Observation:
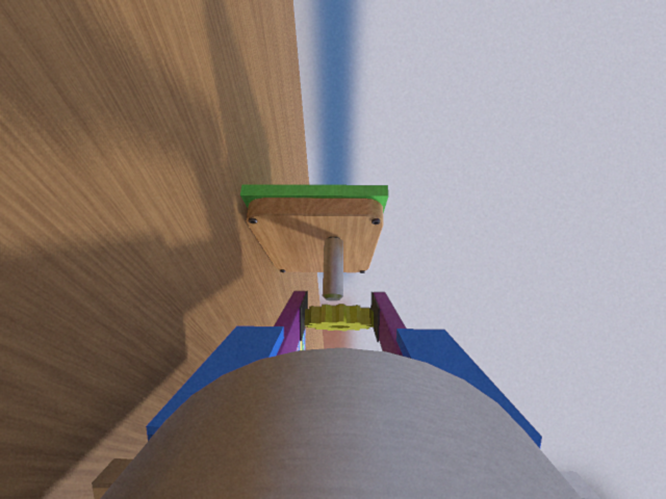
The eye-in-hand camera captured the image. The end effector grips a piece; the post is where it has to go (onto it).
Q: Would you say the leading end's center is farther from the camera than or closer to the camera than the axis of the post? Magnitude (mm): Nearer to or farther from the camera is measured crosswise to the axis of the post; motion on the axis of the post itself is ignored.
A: Hard to tell from this view: somewhere between 2 mm closer and 10 mm farther. I'd look again from closer, or from another side.
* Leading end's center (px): (339, 310)
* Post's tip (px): (332, 299)
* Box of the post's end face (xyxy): [325, 297, 339, 301]
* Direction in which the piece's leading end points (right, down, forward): [0.02, -0.93, 0.36]
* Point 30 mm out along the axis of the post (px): (331, 352)
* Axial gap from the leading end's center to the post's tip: 6 mm
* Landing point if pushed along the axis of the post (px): (339, 299)
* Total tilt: 0°
